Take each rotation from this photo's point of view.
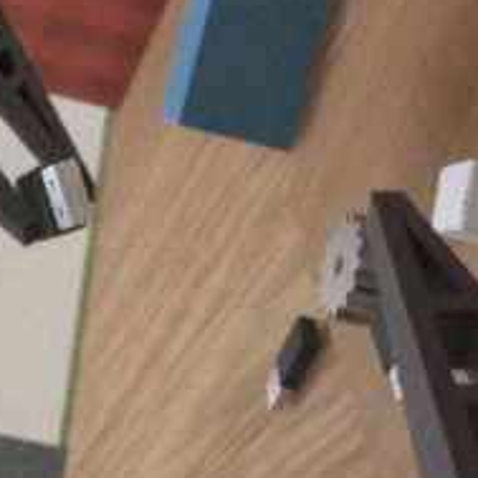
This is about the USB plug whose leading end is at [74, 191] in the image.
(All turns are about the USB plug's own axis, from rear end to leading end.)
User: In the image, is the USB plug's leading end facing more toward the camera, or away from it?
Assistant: Toward

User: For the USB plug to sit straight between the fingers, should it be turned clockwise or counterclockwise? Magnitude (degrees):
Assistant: Counterclockwise, 16°
